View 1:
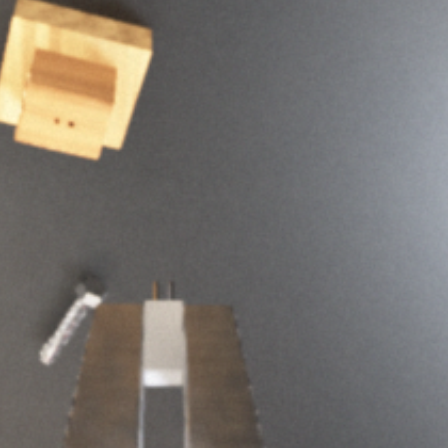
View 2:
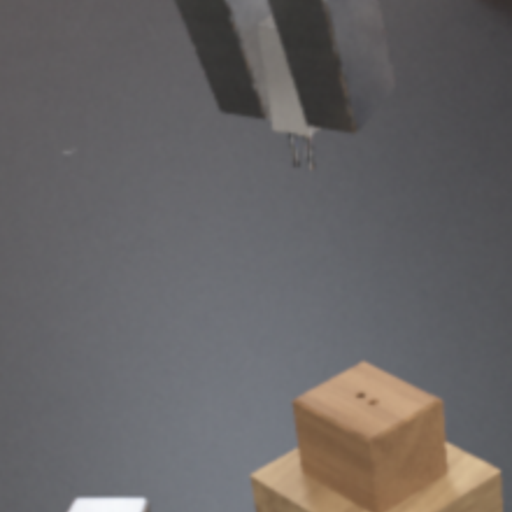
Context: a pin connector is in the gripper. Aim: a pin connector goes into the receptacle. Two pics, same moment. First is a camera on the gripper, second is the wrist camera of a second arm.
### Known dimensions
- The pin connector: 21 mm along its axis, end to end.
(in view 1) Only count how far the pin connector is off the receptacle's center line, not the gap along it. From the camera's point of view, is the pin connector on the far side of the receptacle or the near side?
The far side
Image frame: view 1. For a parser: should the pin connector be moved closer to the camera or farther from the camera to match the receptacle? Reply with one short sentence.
It should be moved closer to the camera.
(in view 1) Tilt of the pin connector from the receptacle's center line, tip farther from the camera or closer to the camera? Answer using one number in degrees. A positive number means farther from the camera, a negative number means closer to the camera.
1
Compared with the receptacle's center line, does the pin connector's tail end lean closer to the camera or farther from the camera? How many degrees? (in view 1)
Closer, 1 deg
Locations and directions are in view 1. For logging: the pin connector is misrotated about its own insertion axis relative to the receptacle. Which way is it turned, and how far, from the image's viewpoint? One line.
counterclockwise 16 degrees
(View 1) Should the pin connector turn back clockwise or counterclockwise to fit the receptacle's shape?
clockwise
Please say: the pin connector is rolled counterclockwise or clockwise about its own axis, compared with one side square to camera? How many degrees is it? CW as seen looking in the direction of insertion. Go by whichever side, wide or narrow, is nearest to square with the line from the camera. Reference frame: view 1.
Unclear from this view: probably between 25 deg clockwise and 6 deg counterclockwise. A closer look or another angle would help.
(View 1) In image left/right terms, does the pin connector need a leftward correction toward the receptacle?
Yes
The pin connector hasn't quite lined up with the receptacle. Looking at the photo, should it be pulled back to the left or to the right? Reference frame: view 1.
It should be pulled back to the left.
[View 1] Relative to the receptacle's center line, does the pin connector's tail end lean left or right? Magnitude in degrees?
0 deg
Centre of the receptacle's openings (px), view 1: (63, 123)
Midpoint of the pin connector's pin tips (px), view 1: (163, 283)
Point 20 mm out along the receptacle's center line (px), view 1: (53, 194)
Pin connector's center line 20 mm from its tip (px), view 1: (163, 372)
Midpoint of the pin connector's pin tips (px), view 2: (304, 167)
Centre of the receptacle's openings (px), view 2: (366, 398)
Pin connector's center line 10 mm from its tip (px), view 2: (294, 100)
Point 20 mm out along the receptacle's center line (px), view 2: (352, 264)
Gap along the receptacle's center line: 0.0235 m
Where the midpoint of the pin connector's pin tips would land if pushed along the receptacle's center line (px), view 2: (321, 315)
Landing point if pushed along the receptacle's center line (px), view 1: (164, 195)
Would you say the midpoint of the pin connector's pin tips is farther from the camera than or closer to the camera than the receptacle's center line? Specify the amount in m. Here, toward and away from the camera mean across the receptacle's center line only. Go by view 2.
Farther, 0.0242 m
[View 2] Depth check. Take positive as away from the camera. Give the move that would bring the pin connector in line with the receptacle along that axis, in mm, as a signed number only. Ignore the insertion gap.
-24.2
